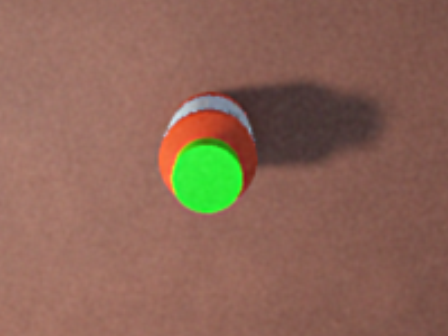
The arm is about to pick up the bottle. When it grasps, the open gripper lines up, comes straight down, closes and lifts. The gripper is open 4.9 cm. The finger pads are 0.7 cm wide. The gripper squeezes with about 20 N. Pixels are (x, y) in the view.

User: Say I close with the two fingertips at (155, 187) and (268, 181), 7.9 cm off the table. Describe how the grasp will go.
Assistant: It's held firmly, and lifts cleanly.
